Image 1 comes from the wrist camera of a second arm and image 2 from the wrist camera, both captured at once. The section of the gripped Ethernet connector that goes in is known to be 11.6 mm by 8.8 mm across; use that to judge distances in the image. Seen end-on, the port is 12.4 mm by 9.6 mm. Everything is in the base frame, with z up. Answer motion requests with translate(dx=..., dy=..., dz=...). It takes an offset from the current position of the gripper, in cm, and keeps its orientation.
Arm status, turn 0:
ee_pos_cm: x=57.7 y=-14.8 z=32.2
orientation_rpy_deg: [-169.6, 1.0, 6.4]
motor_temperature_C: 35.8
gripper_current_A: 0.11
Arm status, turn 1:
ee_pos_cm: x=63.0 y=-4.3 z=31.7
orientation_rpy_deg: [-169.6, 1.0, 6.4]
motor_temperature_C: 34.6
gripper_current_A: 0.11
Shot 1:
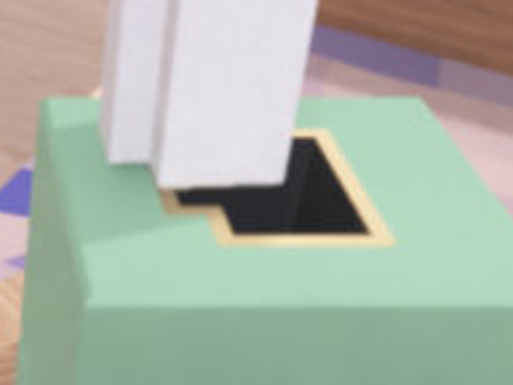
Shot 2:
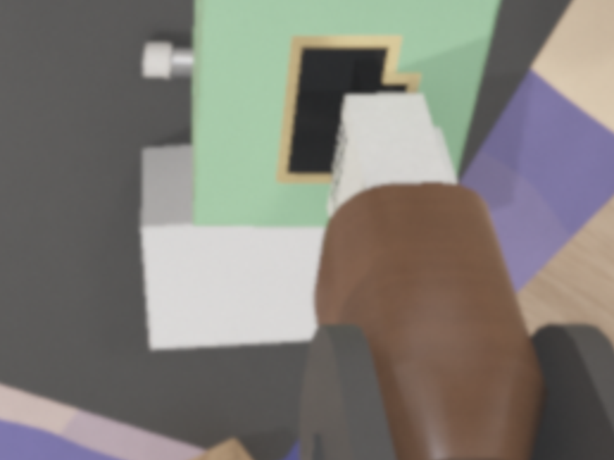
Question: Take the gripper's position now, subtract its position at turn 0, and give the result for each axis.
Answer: x=5.3 y=10.5 z=-0.5
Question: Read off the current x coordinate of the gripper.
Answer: 63.0 cm
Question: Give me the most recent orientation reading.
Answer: [-169.6, 1.0, 6.4]
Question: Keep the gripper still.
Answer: translate(dx=0.0, dy=0.0, dz=0.0)
